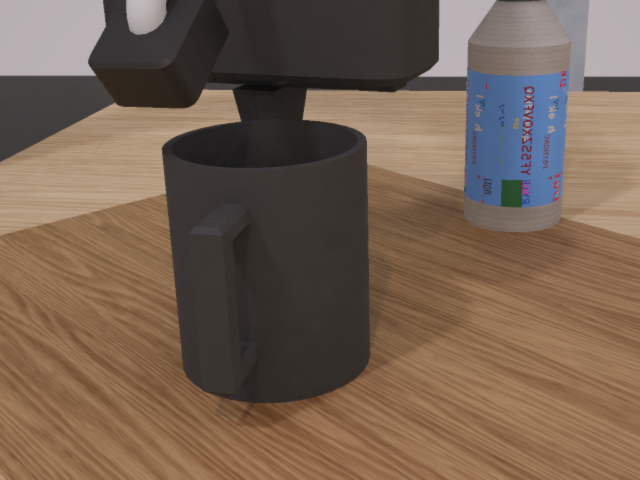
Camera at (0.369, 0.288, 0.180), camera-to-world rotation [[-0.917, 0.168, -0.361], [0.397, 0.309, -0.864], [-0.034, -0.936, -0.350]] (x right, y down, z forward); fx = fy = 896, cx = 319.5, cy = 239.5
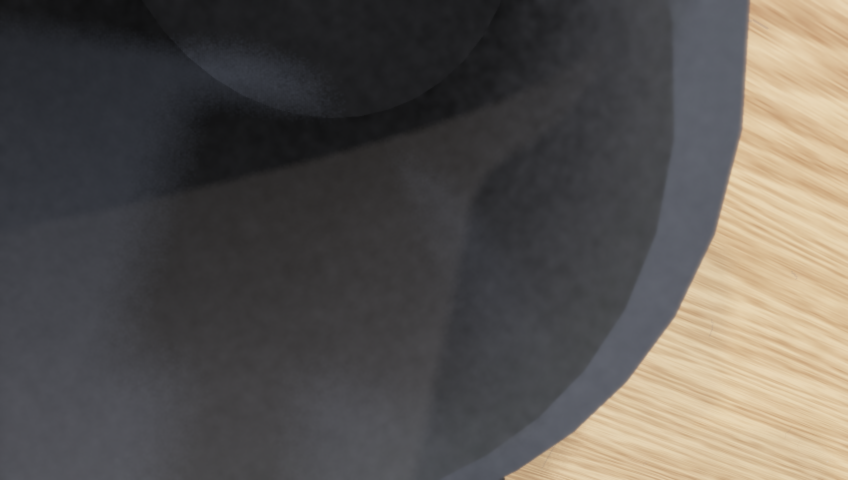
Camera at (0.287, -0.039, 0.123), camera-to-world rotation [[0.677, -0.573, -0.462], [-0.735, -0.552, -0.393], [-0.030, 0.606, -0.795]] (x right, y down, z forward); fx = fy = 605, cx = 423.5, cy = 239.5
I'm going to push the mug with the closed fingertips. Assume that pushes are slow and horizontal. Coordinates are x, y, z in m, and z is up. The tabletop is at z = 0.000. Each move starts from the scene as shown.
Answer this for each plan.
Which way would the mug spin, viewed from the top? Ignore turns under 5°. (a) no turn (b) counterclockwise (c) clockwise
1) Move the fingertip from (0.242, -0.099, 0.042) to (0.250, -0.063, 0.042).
a
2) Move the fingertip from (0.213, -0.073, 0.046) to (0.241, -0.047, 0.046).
a
